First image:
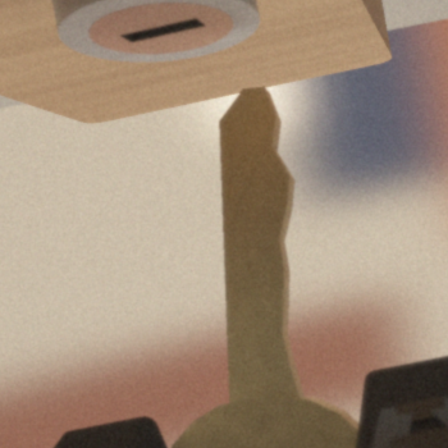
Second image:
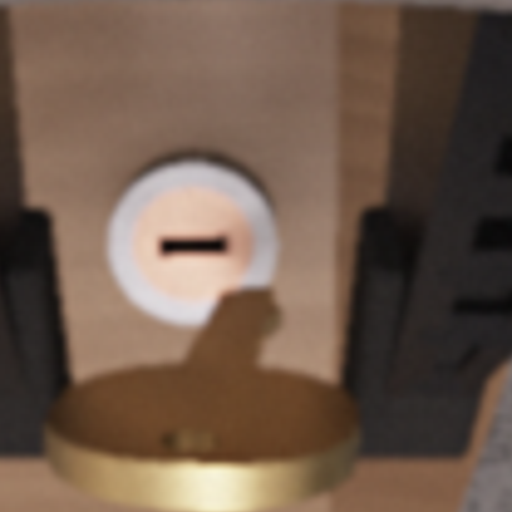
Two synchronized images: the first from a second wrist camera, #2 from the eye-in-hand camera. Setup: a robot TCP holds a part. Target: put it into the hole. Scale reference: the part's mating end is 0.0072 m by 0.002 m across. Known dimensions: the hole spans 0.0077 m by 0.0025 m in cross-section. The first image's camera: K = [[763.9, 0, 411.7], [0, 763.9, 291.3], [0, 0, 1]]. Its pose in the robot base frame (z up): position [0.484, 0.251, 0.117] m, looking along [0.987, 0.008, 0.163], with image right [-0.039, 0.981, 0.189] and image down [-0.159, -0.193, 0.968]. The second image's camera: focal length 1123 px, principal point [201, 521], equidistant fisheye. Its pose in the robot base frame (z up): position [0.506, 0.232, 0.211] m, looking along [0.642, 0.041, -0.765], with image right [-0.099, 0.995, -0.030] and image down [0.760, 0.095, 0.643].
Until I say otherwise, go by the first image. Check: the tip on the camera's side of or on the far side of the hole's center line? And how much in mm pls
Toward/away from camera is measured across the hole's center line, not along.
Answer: Far side, 1 mm
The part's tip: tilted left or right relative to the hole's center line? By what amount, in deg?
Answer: Right, 8 degrees
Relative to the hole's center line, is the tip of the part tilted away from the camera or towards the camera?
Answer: Away
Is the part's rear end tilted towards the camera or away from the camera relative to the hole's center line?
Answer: Towards
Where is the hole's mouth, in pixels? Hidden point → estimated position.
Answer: [163, 30]
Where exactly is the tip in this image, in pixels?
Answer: [256, 91]
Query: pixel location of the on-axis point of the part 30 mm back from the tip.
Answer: [269, 398]
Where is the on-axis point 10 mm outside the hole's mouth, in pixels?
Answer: [182, 134]
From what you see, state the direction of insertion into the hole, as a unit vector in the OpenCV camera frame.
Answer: [-0.17, -0.98, -0.02]
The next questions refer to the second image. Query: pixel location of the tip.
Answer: [258, 294]
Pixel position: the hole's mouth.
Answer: [193, 246]
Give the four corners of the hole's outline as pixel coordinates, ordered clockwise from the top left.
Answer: [157, 236], [228, 234], [228, 256], [158, 257]
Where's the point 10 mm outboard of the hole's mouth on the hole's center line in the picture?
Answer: [188, 275]
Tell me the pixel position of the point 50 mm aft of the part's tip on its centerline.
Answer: [184, 478]
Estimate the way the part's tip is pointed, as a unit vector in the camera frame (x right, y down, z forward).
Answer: [0.14, -0.42, 0.90]
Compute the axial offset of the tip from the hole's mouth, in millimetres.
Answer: 6 mm
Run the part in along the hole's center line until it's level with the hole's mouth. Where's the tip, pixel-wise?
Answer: [257, 274]
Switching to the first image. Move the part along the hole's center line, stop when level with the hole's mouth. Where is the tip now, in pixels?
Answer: [245, 25]
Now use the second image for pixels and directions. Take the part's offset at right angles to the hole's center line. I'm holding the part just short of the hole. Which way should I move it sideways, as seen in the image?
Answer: Left.
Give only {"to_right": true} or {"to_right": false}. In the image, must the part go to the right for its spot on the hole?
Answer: {"to_right": false}
